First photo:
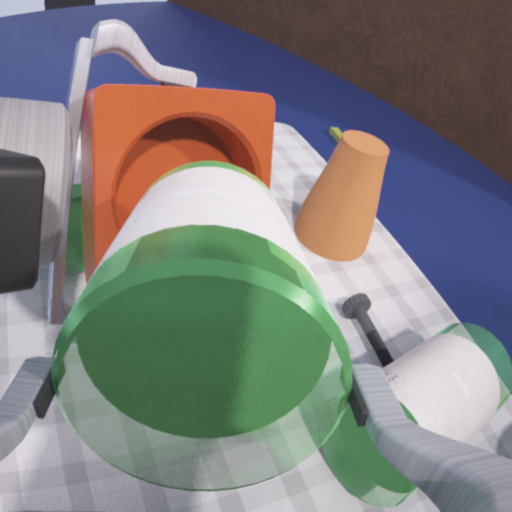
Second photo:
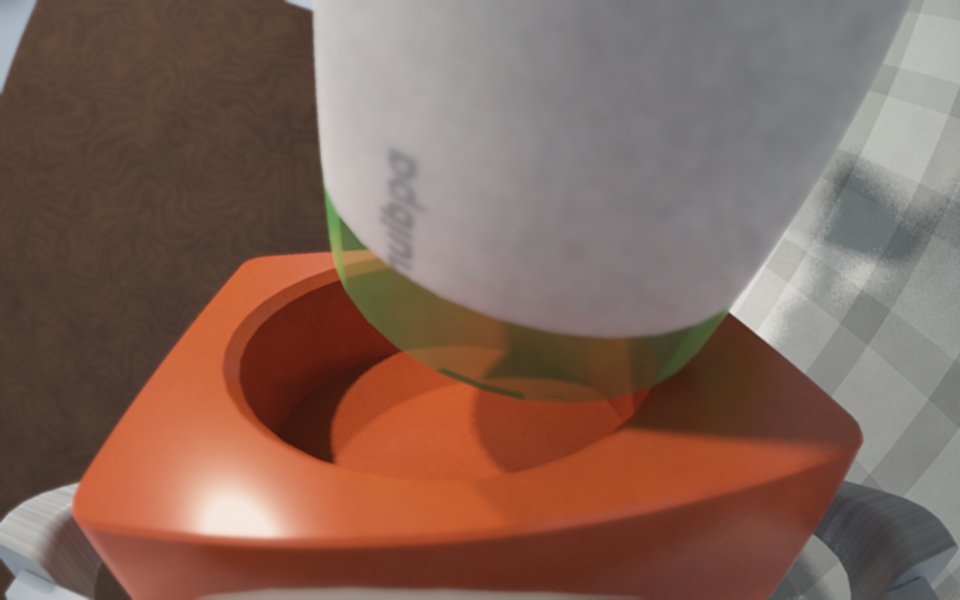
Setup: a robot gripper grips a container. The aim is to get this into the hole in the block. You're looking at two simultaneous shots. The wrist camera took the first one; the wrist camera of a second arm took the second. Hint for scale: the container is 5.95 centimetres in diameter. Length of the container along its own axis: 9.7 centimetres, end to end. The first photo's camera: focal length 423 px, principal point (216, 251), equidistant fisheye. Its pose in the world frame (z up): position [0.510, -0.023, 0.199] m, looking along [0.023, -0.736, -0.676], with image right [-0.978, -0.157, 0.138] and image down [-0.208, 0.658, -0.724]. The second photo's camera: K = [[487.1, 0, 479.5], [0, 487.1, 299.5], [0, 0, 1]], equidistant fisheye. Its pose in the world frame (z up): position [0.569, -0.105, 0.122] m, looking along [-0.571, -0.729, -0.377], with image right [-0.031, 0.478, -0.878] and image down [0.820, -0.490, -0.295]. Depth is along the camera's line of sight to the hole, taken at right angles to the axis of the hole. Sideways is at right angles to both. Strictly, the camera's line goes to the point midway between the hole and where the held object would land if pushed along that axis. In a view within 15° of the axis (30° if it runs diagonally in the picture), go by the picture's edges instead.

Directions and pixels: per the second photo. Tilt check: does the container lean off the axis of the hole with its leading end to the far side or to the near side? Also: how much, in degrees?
25° to the far side
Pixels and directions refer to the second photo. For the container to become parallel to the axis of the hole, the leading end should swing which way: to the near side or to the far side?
Near side
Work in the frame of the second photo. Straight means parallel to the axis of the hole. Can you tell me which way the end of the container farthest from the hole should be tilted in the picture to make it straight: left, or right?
Left
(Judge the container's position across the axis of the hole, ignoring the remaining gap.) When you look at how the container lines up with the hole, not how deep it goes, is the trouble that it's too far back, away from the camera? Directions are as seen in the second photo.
Yes
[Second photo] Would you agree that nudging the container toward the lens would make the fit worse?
No
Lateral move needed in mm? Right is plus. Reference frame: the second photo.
-13.2 mm
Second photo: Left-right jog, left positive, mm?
13.2 mm
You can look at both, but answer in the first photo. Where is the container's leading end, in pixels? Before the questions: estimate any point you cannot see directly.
(208, 234)
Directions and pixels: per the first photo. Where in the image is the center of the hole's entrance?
(192, 195)
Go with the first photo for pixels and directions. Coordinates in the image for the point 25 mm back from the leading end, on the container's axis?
(207, 259)
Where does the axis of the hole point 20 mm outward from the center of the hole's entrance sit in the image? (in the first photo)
(214, 204)
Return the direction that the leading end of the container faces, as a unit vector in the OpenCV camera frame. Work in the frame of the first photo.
[0.00, -0.37, 0.93]
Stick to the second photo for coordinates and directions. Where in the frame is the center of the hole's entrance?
(445, 320)
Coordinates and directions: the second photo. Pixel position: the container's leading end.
(532, 233)
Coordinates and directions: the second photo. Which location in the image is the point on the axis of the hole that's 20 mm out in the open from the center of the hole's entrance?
(442, 192)
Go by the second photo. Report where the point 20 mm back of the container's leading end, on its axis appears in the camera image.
(564, 117)
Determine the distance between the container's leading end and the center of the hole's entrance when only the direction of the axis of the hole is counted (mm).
13.0
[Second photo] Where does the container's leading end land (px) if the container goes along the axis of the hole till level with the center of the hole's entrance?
(529, 311)
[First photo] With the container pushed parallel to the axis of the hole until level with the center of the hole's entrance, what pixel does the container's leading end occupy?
(195, 226)
